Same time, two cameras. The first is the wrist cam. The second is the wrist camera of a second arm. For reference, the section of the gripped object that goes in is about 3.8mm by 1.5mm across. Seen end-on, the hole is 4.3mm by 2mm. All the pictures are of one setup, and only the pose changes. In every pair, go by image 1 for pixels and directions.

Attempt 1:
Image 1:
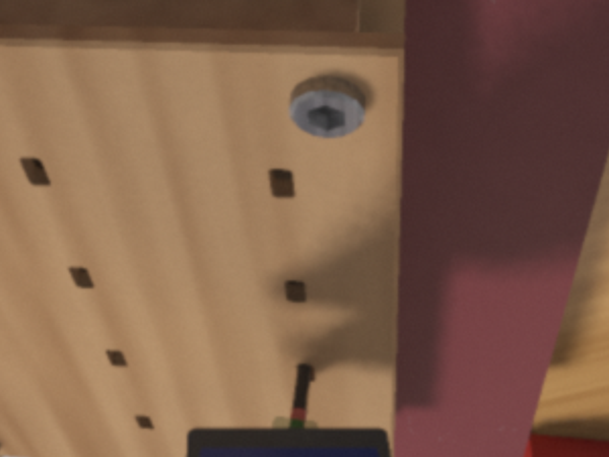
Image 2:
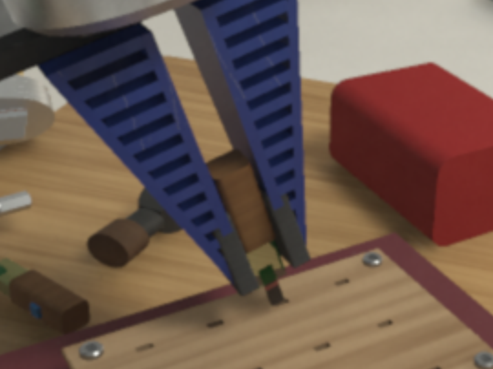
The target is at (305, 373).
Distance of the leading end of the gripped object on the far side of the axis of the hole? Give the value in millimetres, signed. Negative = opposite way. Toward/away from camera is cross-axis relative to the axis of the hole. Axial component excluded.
-1

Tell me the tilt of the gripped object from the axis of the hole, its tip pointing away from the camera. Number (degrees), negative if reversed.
17

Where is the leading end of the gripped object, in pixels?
(304, 375)

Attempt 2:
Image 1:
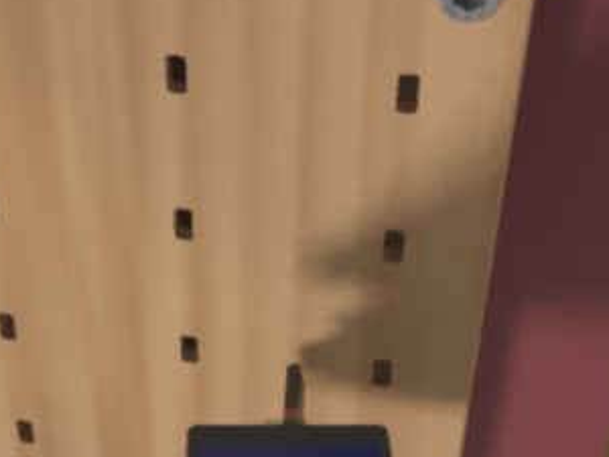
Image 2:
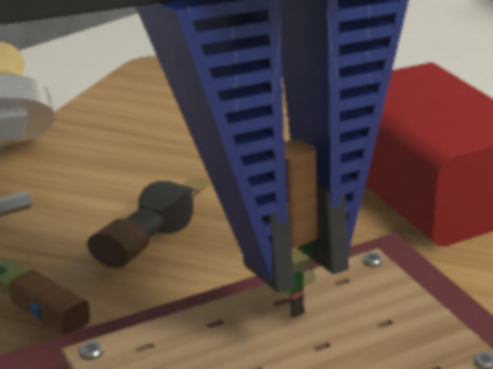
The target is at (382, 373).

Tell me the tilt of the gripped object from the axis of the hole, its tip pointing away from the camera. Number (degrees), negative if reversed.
1

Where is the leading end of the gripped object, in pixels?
(296, 375)

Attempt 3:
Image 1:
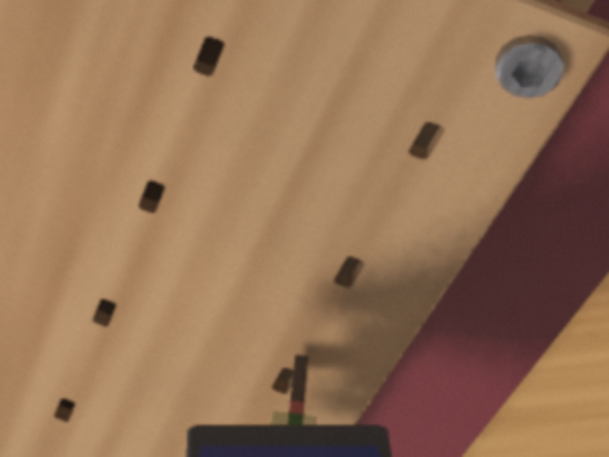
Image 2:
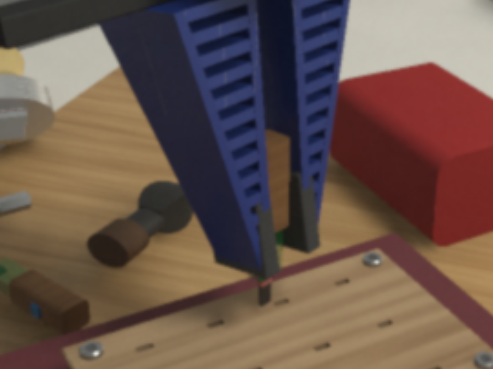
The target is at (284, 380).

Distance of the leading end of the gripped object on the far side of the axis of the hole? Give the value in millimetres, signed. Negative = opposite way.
-4

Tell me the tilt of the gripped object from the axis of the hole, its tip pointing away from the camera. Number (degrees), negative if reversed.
-3

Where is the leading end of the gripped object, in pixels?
(301, 365)

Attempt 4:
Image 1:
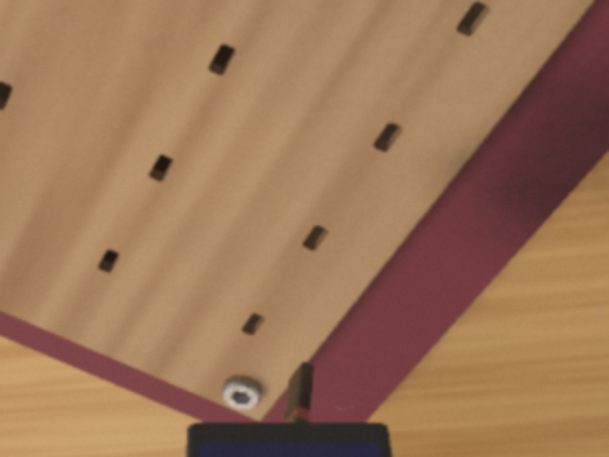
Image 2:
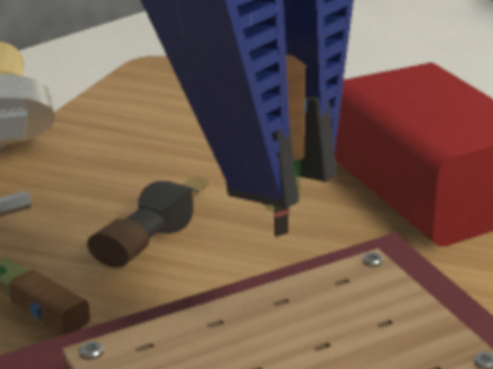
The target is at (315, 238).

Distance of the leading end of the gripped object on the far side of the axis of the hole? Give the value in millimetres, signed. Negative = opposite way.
0

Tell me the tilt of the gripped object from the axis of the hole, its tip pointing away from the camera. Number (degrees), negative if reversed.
0

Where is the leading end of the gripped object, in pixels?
(301, 372)

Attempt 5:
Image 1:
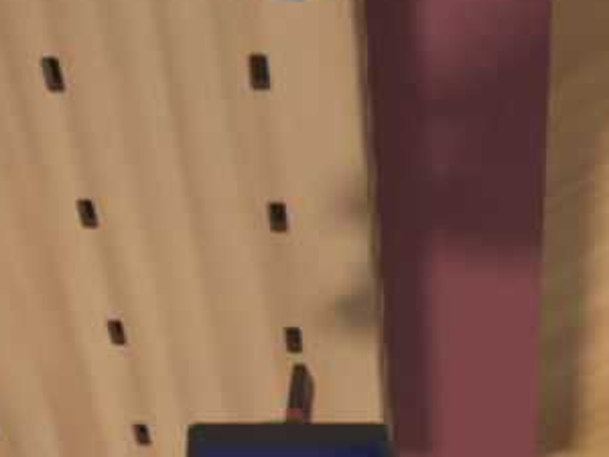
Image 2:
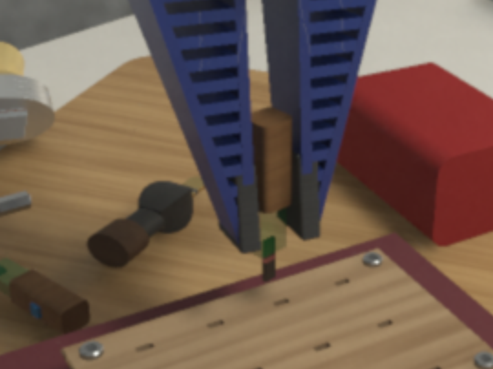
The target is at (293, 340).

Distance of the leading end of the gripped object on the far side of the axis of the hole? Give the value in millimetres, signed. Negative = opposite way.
-3

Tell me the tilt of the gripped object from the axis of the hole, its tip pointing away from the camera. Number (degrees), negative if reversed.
0

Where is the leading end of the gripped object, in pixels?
(304, 375)

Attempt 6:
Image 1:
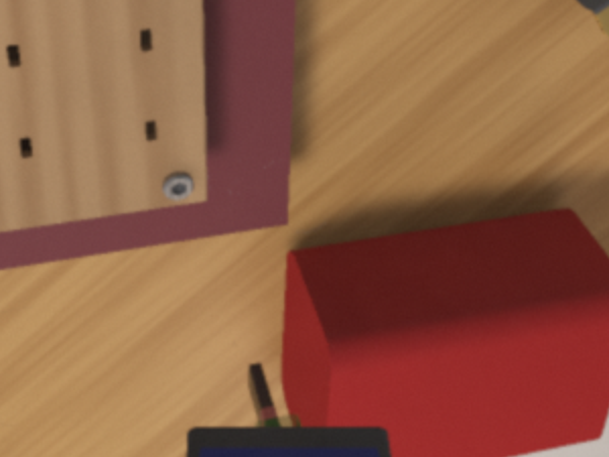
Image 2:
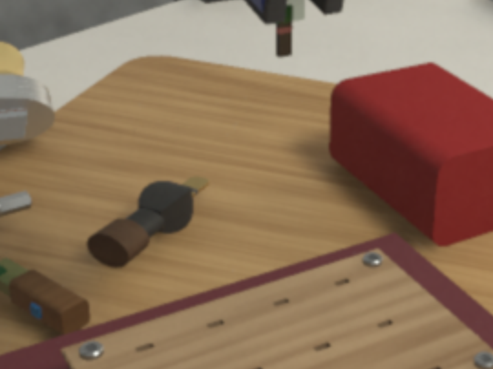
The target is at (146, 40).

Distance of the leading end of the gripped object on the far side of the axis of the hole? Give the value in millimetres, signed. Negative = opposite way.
2

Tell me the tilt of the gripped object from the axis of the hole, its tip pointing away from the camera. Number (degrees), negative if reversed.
0

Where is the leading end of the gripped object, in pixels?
(254, 374)
